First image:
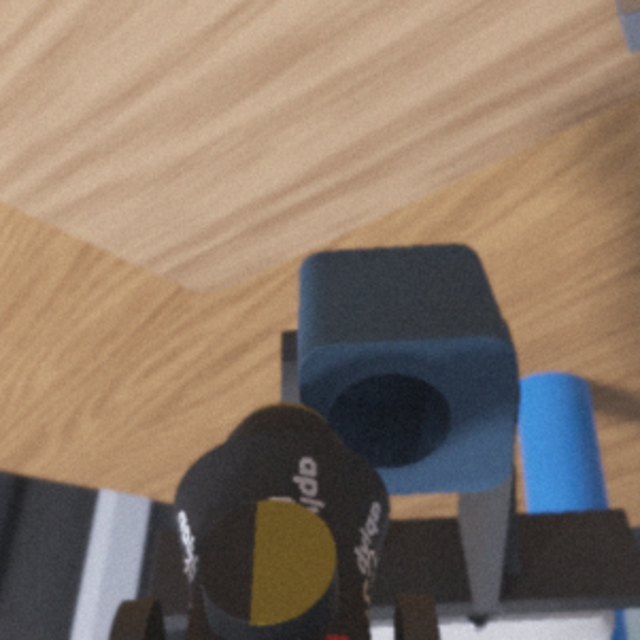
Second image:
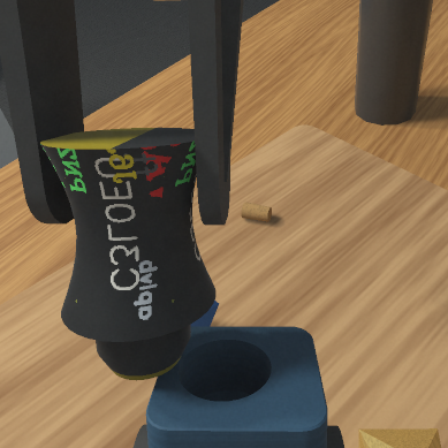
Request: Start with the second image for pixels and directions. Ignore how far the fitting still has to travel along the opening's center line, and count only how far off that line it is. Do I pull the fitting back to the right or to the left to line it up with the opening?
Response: right
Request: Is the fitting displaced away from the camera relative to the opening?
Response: Yes
